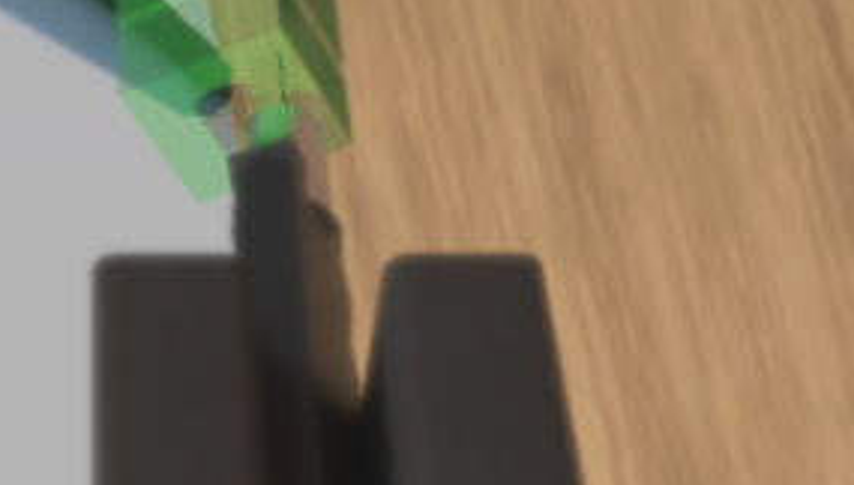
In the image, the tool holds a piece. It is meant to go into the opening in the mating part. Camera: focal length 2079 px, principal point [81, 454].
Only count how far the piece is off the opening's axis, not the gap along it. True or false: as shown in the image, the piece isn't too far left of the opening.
True
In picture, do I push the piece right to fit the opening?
No
